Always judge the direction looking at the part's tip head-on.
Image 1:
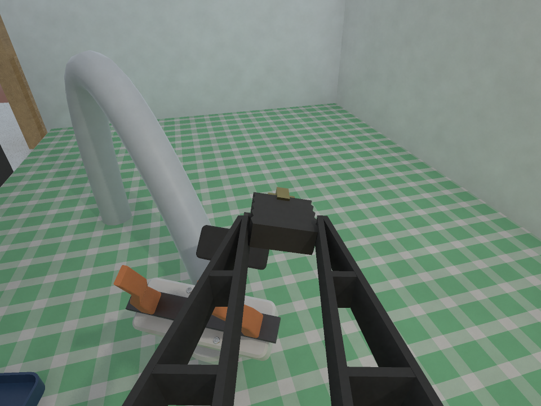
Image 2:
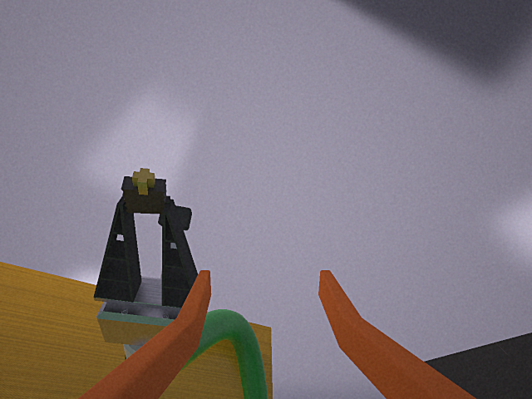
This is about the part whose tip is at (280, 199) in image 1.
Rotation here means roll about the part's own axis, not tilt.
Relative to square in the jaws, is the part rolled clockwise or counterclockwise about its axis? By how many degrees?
10 deg counterclockwise
